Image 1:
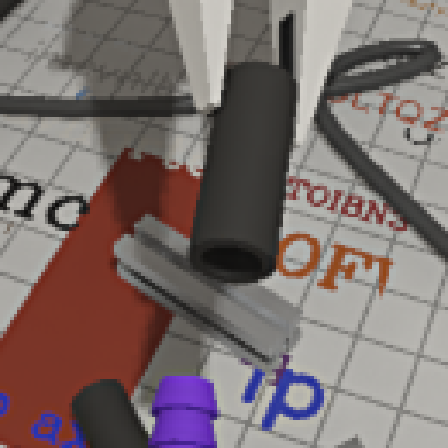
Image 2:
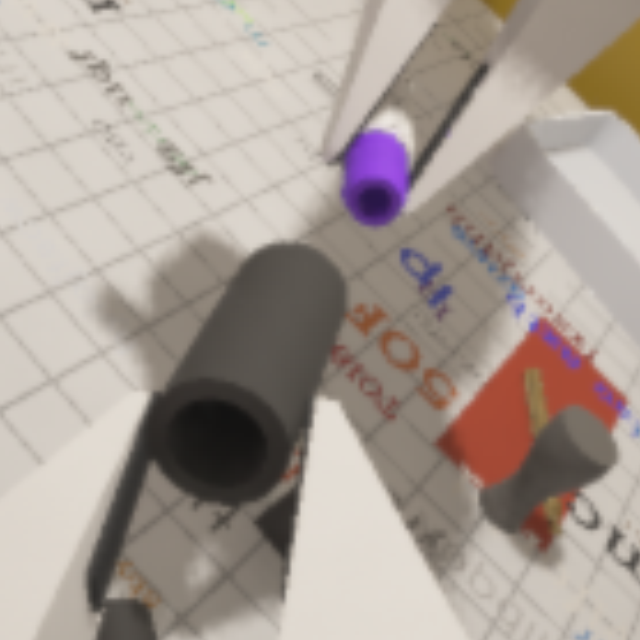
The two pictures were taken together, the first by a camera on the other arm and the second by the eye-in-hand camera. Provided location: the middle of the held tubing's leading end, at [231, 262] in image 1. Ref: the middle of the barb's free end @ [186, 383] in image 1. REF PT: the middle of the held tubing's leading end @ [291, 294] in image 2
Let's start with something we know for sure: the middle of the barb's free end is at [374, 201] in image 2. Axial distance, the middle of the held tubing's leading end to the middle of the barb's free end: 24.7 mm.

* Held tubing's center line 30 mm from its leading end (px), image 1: [253, 123]
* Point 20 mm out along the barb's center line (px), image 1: [194, 261]
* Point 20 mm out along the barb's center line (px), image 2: [371, 250]
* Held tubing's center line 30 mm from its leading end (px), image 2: [237, 403]
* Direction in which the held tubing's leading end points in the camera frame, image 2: [0.12, -0.22, 0.97]
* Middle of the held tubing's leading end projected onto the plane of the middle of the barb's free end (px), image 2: [305, 229]
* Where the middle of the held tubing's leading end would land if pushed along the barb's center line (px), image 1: [224, 403]

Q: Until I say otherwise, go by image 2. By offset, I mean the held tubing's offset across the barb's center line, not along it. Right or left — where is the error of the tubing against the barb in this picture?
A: Left

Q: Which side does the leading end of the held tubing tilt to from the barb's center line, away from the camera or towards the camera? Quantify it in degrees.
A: Towards, 1°

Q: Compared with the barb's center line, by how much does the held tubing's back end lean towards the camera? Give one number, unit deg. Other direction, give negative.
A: -1

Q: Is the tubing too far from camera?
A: Yes

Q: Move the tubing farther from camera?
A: No

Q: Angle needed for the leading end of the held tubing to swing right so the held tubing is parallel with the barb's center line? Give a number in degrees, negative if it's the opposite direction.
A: -6

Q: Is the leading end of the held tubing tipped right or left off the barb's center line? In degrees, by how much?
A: Right, 6°

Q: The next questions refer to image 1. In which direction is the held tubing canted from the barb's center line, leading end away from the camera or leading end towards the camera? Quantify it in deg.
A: Towards, 4°

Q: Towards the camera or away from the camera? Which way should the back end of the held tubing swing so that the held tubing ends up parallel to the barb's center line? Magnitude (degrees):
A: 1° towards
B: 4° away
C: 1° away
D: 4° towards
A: D
